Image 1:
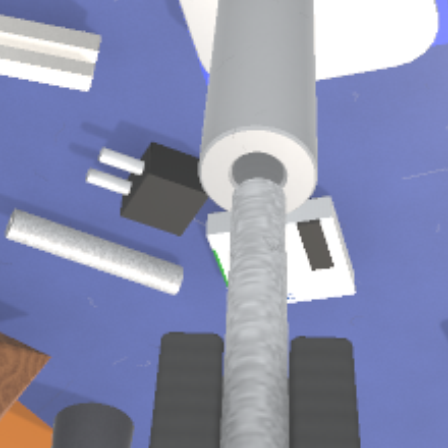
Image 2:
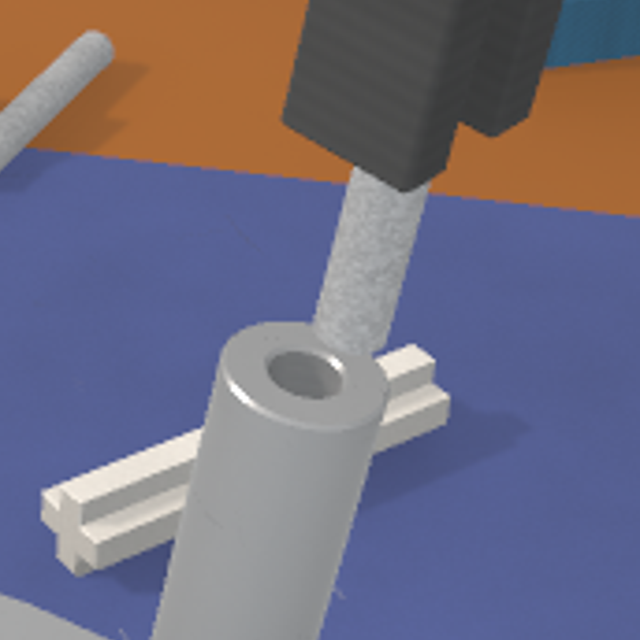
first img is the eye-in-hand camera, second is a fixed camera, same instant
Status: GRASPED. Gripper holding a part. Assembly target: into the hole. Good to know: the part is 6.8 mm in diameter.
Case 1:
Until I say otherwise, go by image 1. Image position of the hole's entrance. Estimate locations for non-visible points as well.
[257, 175]
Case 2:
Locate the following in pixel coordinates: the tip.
[258, 199]
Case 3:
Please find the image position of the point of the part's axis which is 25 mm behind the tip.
[255, 394]
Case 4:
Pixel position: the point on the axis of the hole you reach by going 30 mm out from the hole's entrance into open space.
[247, 396]
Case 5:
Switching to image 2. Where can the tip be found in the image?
[350, 330]
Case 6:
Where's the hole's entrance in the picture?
[306, 371]
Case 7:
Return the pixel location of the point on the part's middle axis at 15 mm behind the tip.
[385, 198]
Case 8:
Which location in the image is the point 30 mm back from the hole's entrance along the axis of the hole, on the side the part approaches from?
[378, 104]
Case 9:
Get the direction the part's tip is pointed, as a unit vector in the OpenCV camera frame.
[-0.14, 0.81, 0.57]
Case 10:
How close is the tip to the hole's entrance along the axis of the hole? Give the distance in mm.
7.2 mm
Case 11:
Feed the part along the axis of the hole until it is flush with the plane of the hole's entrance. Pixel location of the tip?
[333, 391]
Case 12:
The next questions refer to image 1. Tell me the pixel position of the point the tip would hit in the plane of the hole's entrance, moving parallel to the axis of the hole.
[260, 155]
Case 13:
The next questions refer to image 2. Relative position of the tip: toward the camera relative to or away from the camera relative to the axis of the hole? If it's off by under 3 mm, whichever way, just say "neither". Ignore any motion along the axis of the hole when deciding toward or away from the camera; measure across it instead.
neither
